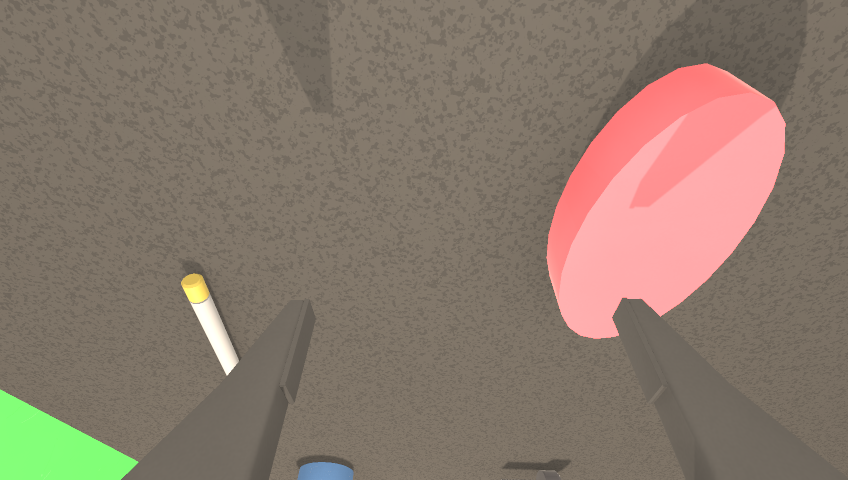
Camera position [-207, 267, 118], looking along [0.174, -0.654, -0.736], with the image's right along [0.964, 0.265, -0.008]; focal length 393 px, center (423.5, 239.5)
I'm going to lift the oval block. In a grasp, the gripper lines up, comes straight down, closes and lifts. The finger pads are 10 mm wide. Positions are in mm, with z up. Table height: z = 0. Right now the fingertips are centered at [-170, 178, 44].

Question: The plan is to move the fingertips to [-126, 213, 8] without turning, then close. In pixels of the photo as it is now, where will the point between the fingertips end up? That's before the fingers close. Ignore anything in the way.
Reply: [618, 180]

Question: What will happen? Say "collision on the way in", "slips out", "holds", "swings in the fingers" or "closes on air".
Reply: holds
